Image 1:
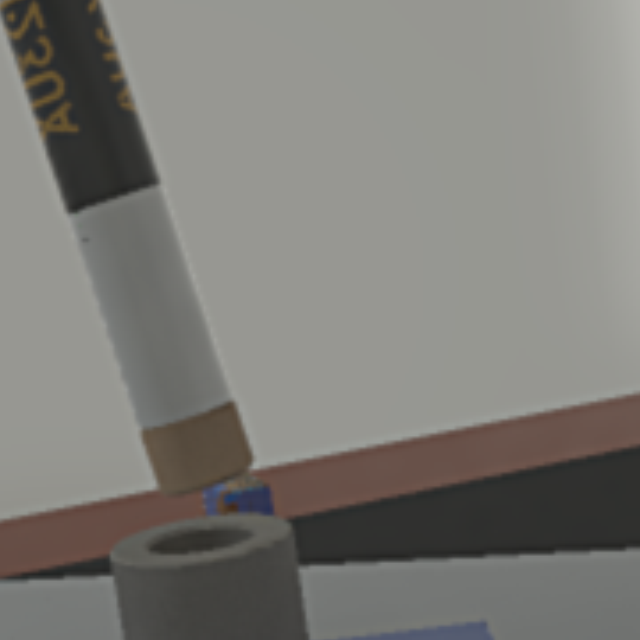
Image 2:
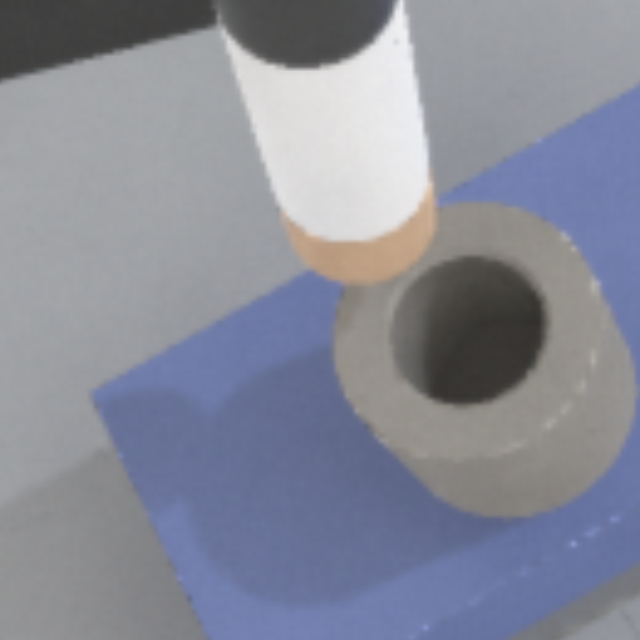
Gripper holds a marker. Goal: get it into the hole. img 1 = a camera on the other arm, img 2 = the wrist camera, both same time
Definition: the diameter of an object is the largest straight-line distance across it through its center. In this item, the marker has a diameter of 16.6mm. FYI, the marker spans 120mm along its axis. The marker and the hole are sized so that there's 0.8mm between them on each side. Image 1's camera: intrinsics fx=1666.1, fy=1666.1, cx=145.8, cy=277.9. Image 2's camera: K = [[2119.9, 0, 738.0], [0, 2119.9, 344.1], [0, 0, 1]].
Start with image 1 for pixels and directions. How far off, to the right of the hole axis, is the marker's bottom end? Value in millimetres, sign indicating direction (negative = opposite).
2.8
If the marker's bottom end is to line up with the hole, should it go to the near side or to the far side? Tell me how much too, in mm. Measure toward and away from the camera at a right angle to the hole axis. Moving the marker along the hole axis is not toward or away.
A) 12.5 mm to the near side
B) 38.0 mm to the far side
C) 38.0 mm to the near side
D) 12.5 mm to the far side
D
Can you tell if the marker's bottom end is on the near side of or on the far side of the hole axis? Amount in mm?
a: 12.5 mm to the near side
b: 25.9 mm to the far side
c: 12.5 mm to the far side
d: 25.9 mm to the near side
a
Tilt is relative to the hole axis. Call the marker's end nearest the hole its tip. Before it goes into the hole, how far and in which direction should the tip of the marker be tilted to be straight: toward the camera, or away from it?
2° away from the camera
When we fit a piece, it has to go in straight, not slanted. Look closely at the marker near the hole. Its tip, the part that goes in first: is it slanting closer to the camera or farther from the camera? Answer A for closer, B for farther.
A
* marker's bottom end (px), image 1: (208, 480)
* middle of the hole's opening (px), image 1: (200, 538)
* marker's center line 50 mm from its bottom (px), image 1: (111, 191)
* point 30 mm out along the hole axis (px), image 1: (174, 367)
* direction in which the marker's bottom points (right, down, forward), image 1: [0.32, 0.95, 0.04]
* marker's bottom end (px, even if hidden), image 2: (362, 219)
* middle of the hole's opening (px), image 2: (465, 327)
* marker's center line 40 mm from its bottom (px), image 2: (318, 37)
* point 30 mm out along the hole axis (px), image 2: (399, 232)
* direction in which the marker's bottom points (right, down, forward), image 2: [-0.06, 0.38, 0.92]
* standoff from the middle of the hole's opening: 12.3 mm
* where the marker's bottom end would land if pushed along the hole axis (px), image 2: (390, 258)
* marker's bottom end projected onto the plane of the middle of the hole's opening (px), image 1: (219, 553)
